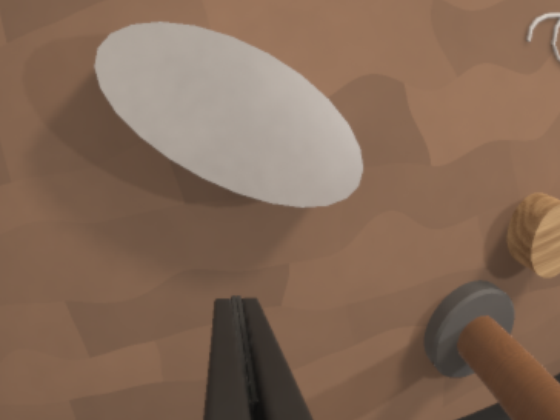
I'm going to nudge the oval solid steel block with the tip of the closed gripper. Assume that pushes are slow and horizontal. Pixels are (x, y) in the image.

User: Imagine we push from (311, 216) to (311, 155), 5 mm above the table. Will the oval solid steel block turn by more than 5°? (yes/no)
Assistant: yes
